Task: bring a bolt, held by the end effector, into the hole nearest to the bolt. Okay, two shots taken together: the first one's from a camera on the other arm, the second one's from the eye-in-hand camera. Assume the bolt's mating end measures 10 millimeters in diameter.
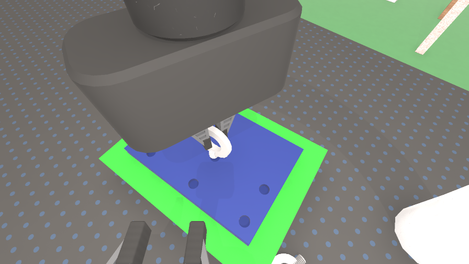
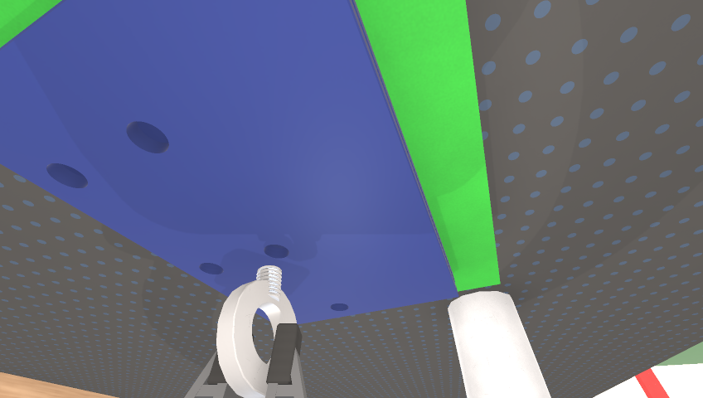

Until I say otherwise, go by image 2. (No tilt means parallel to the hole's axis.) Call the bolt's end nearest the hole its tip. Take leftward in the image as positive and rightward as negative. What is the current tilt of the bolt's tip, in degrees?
6.9°

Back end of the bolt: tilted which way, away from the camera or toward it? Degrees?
Toward the camera, 2.3°

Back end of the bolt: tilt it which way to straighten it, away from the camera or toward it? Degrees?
Away from the camera, 2.3°

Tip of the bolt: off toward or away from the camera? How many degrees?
Away, 2.3°

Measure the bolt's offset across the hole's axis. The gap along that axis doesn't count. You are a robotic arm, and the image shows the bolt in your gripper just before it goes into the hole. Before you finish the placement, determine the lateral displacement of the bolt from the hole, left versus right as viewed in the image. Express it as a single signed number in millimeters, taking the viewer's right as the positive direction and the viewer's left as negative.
-1 mm

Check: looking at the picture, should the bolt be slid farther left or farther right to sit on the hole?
Farther right

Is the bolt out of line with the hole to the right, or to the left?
left
